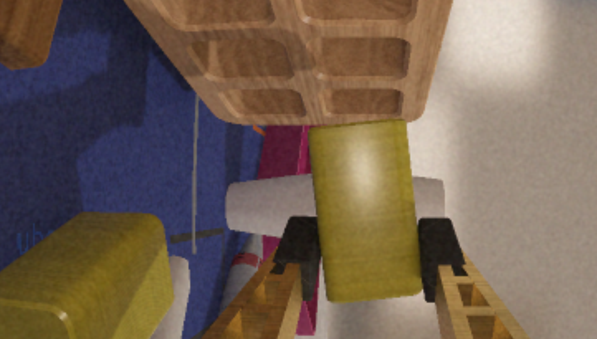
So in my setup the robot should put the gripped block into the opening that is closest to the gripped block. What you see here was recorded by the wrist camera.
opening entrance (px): (359,60)
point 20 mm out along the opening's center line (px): (357,140)

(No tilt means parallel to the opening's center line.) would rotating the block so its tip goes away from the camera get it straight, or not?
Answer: yes

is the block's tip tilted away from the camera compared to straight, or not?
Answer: no
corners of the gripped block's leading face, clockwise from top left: (308,127), (403,117), (397,125), (317,133)
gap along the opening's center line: 17.3 mm
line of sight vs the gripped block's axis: 85 degrees
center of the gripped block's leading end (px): (356,126)
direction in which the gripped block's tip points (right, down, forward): [-0.11, -0.99, -0.06]

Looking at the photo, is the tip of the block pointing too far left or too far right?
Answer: It's pointing too far left.

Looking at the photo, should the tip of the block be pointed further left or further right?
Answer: It should be pointed further right.
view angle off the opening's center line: 64 degrees
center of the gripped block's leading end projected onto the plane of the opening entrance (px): (358,57)
